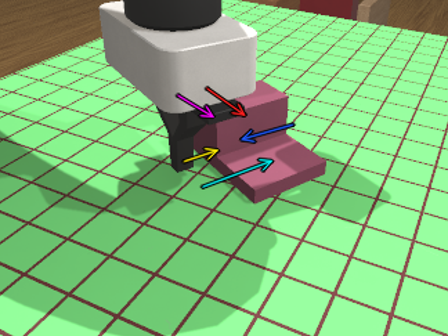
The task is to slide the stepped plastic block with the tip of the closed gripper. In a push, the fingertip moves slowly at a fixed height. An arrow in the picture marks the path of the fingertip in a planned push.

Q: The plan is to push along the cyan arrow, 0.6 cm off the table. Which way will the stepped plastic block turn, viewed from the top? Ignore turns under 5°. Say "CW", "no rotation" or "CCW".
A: CCW
